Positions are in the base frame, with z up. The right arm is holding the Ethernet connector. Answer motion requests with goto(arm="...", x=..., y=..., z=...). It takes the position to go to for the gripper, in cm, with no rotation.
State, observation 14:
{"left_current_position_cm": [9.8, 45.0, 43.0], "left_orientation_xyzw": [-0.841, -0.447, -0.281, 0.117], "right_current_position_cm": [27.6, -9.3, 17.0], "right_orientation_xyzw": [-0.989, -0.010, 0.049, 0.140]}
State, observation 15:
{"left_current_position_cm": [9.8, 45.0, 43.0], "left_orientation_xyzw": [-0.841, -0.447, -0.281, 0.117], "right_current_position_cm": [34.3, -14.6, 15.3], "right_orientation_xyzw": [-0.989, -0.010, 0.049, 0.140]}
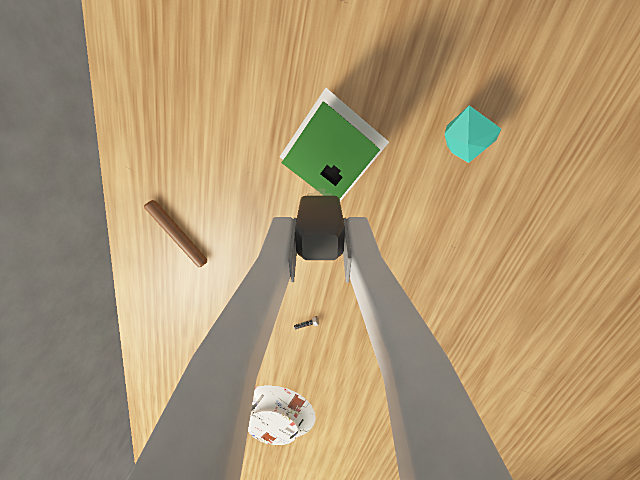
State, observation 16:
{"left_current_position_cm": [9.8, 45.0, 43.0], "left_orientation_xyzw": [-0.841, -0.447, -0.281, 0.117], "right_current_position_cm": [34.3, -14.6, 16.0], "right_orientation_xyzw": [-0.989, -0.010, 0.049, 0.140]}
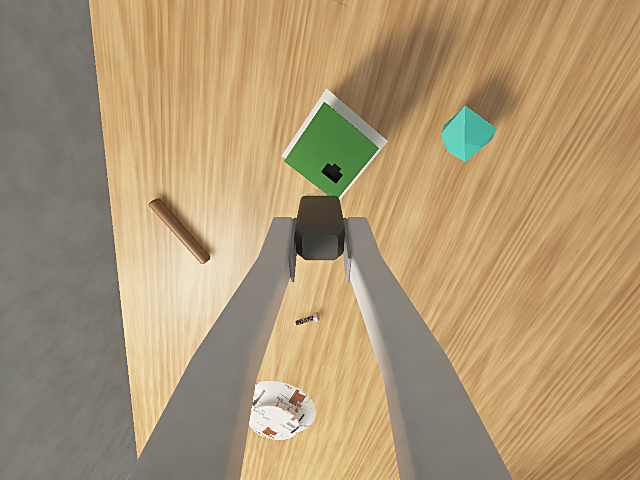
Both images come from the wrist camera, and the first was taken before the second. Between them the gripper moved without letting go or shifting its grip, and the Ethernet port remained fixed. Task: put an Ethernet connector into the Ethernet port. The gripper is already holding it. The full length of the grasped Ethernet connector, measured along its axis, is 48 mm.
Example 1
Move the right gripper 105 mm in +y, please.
goto(arm="right", x=34.3, y=-4.1, z=16.0)
